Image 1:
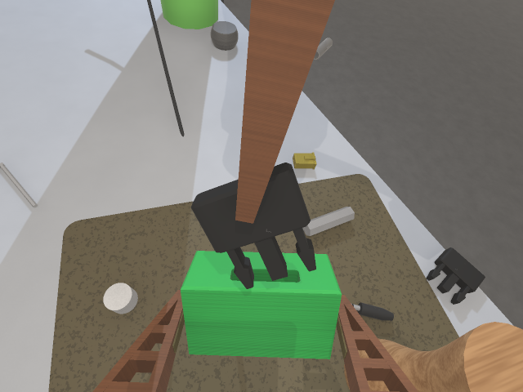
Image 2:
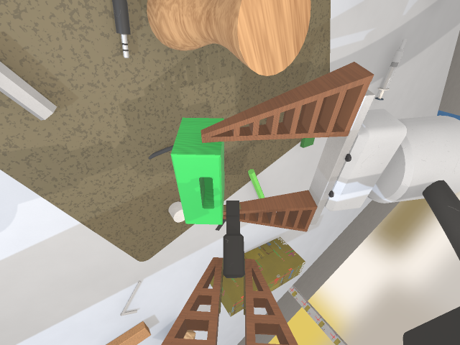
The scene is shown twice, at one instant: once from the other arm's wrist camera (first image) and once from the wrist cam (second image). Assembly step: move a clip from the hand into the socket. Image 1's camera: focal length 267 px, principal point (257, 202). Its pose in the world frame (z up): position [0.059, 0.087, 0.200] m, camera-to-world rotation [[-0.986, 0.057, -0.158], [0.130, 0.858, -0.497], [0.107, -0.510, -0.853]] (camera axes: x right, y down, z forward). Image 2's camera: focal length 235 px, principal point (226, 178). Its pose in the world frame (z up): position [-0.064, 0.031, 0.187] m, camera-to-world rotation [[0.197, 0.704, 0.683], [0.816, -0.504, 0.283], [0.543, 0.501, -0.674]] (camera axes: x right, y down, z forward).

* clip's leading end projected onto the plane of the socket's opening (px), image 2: (232, 189)
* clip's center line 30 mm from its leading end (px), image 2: (233, 264)
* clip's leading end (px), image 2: (232, 207)
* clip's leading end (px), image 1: (279, 273)
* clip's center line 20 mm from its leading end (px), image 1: (259, 227)

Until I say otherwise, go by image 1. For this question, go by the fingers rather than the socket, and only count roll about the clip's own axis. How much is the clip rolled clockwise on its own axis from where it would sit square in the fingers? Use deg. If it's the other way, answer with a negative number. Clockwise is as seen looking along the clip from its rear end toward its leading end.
+1
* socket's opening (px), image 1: (265, 275)
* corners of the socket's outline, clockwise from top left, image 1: (231, 268), (298, 270), (300, 282), (229, 280)
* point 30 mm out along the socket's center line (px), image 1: (266, 211)
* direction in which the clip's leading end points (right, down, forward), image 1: [0.36, 0.84, 0.40]

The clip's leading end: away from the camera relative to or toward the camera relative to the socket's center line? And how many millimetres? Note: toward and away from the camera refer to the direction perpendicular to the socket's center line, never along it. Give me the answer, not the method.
toward, 15.5 mm

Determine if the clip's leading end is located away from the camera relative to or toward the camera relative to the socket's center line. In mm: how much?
toward, 15.5 mm

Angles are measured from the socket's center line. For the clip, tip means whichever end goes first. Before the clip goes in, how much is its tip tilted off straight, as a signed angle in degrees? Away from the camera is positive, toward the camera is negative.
+3°

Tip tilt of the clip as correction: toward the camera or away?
As correction, the tip should be tilted 3° toward the camera.
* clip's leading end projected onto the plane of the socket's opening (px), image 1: (278, 303)
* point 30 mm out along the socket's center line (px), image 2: (201, 236)
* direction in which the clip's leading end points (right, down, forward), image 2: [-0.01, -0.92, 0.40]
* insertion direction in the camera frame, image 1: [-0.01, 0.91, 0.40]

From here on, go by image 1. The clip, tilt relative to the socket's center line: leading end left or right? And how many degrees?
right, 22 degrees

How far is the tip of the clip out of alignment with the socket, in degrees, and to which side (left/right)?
22 degrees, right
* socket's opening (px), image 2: (207, 194)
